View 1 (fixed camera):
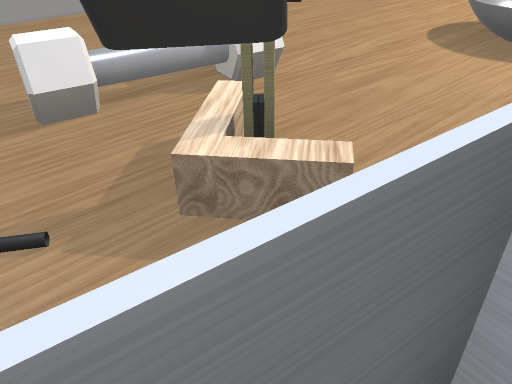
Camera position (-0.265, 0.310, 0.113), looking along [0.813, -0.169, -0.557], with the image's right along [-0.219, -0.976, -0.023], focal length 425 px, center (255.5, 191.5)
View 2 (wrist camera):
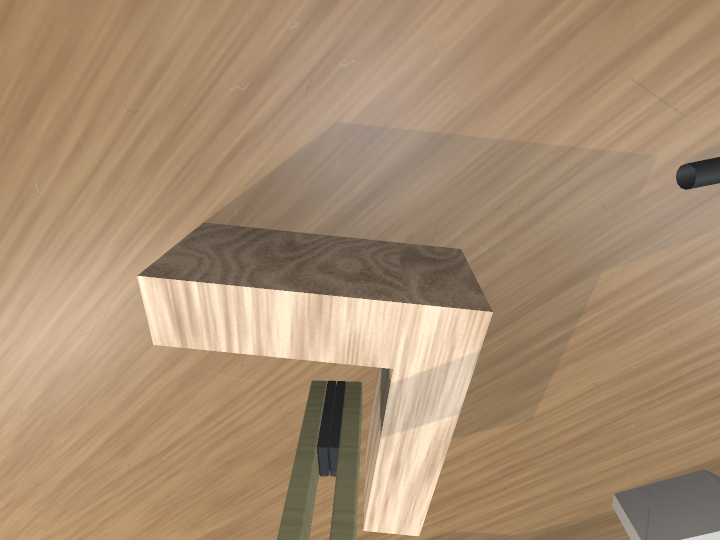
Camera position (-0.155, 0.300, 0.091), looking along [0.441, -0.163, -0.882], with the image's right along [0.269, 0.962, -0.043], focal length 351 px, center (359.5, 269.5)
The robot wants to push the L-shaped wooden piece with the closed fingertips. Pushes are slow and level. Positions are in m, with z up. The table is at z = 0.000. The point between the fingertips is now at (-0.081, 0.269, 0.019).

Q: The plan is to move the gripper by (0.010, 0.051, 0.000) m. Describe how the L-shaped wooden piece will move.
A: It slides, and turns counterclockwise by about 20° (seen from above).
